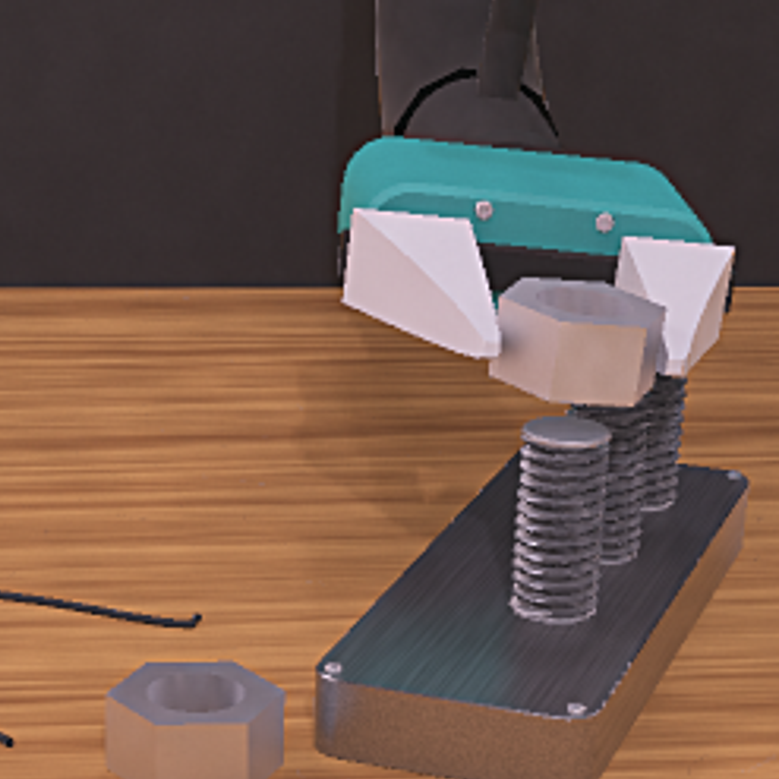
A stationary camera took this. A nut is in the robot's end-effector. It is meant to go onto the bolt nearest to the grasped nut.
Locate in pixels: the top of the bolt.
(566, 428)
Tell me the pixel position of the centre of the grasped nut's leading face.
(571, 380)
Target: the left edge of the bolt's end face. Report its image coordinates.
(525, 425)
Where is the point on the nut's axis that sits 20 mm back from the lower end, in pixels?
(583, 303)
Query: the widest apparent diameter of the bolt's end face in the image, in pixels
83 px
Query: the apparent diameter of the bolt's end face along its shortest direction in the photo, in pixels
25 px
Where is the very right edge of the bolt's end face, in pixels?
(608, 431)
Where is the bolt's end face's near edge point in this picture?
(565, 441)
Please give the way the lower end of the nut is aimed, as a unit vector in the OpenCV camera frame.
[-0.13, 0.86, 0.49]
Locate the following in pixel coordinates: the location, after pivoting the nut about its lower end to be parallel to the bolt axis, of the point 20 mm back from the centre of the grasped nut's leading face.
(577, 302)
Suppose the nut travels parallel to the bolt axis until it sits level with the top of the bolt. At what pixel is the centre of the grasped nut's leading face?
(567, 431)
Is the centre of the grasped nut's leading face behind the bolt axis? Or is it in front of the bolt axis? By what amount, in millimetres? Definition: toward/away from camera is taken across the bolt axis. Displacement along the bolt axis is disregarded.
Hard to tell from this view: somewhere between 11.0 mm in front and 0.0 mm. I'd look again from closer, or from another side.
